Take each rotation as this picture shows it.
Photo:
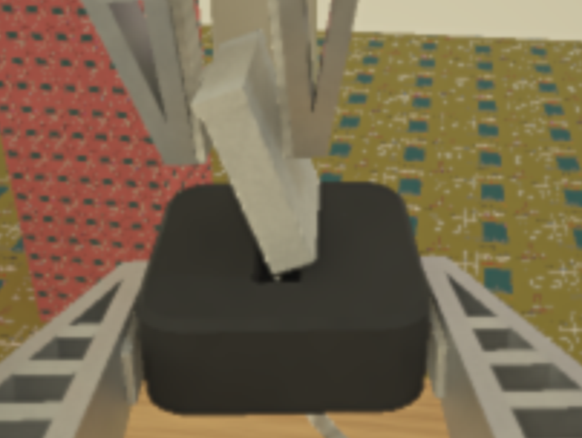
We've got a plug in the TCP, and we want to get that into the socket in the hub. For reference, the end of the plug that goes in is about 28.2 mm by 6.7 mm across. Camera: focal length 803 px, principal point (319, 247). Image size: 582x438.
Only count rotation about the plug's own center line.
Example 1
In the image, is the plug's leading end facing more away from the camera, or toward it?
away
